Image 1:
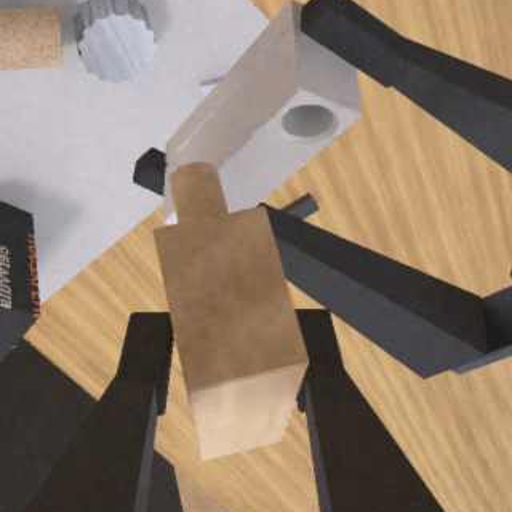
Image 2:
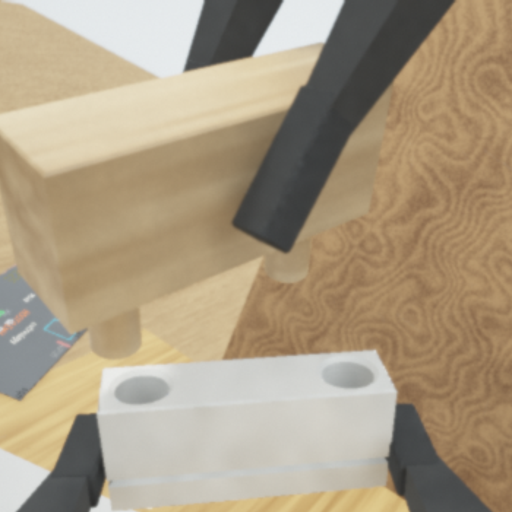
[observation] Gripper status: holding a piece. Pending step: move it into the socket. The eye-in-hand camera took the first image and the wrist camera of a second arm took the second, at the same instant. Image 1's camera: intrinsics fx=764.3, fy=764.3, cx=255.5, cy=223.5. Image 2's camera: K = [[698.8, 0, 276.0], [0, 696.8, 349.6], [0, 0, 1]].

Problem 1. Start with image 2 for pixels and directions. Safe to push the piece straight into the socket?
Not yet. Tilt the piece's rear end 3° left and 13° away from the camera, pivoting on its leading end. Roll it 31° clockwise, as seen from its rear end. Shift the piece 6.7 mm right and 9.1 mm toward the camera. Then guide it straight in.
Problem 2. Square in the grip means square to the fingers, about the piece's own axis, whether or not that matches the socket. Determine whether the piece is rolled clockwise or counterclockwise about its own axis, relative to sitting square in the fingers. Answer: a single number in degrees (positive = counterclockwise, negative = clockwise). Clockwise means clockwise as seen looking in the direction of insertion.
-1
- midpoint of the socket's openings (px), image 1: (253, 175)
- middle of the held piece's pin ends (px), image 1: (196, 221)
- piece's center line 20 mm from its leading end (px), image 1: (219, 315)
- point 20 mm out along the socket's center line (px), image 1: (256, 262)
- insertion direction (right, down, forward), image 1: [-0.03, -0.86, 0.51]
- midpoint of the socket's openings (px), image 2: (246, 378)
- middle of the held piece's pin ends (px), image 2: (207, 305)
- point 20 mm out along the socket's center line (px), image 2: (244, 278)
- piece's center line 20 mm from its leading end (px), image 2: (208, 212)
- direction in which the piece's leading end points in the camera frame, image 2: [-0.08, 0.72, 0.68]
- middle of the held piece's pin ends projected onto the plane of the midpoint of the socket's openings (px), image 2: (209, 354)
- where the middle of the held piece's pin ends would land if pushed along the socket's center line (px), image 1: (197, 176)
